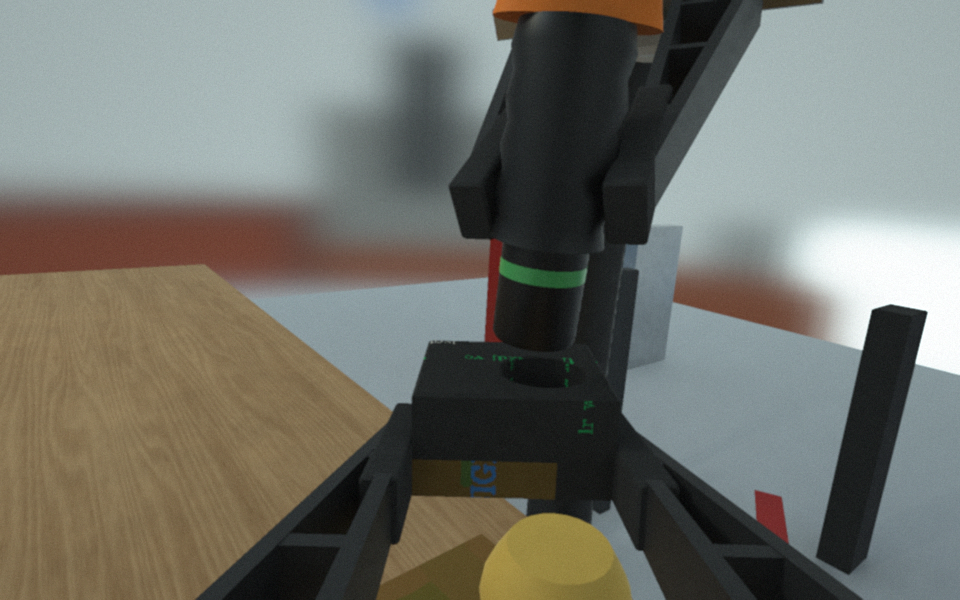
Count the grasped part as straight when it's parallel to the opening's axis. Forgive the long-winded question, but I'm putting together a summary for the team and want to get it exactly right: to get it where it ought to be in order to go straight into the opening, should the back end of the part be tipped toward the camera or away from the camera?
Away

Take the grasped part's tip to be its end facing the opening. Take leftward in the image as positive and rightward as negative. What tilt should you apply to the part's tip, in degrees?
-5°

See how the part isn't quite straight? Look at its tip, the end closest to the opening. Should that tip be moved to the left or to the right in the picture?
Right

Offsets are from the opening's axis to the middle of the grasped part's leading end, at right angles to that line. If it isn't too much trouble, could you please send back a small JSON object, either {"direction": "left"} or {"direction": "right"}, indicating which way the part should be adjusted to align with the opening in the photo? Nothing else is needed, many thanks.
{"direction": "right"}

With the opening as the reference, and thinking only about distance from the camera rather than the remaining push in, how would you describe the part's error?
Closer to the camera than the target

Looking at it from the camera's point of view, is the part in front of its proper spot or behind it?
front
